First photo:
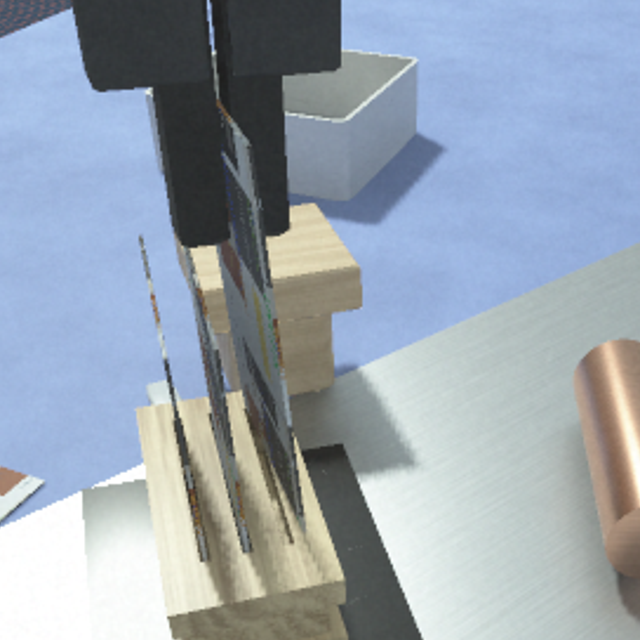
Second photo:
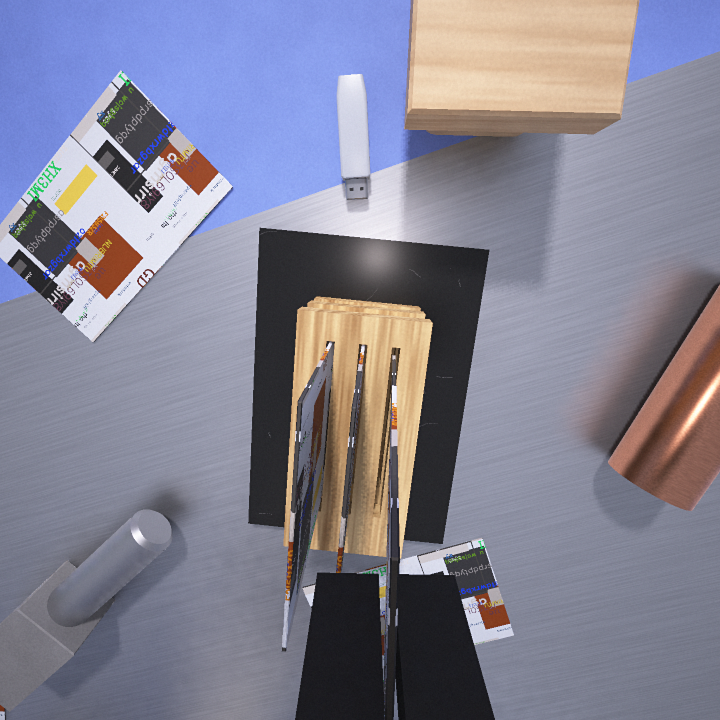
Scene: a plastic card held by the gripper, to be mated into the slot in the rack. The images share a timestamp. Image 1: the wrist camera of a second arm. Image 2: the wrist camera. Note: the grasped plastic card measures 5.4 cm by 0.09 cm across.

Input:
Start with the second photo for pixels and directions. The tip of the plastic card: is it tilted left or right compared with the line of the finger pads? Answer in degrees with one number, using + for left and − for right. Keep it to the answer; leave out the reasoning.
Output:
-4
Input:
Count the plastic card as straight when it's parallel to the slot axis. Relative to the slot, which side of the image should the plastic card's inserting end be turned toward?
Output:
Left
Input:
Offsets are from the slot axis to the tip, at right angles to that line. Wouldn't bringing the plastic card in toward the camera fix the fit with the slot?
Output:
Yes
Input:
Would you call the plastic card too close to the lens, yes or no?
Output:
No
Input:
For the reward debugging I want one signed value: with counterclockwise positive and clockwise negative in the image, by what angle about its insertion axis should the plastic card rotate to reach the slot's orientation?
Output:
-5°
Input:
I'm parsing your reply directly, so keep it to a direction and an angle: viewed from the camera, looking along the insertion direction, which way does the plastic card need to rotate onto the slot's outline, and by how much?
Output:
clockwise 5°
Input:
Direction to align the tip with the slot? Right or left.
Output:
left
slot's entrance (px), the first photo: [266, 470]
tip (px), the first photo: [273, 463]
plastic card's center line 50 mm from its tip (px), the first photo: [242, 277]
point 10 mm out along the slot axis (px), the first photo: [262, 438]
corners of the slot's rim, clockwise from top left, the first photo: [243, 408], [252, 406], [294, 543], [284, 545]
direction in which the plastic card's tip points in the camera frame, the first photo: [0.03, 0.72, 0.70]
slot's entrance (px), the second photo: [385, 436]
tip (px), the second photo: [391, 443]
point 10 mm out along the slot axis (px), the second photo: [386, 451]
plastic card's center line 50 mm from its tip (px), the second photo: [389, 554]
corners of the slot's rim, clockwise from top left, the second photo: [391, 347], [400, 348], [380, 517], [372, 517]
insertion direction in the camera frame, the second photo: [0.04, -0.23, 0.97]
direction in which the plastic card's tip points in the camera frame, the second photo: [0.07, -0.23, 0.97]
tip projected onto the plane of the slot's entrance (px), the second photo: [390, 439]
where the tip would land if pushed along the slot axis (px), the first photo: [274, 471]
